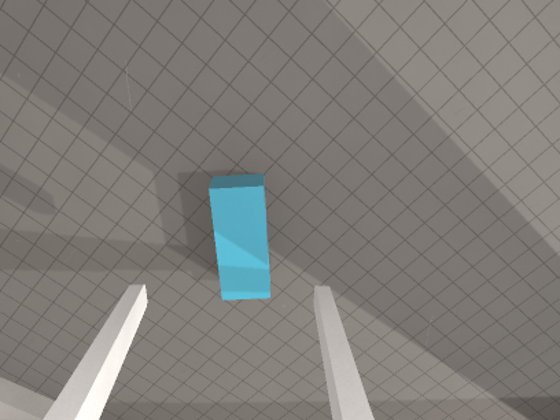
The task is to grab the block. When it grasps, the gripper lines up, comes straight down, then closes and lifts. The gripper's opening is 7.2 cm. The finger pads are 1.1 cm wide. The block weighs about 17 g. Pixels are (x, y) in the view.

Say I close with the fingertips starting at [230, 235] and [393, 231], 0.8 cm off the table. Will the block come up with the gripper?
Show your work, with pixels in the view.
Way in: a finger hits the block at [218, 252].
Answer: No
